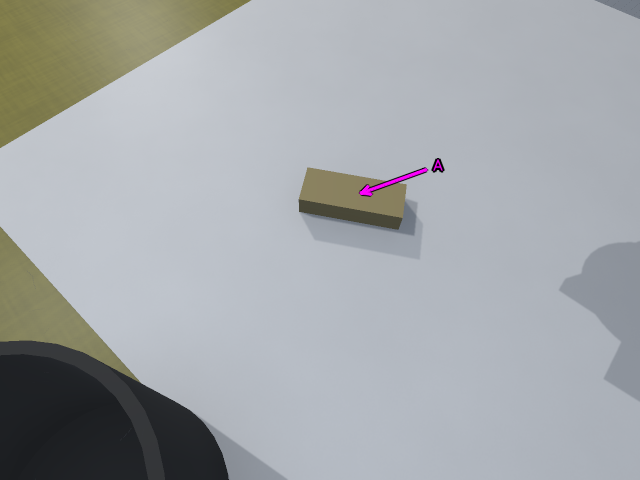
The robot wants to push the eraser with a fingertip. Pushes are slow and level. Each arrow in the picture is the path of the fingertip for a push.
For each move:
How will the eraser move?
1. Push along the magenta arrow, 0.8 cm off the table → It slides, and turns clockwise by about 20° (seen from above).
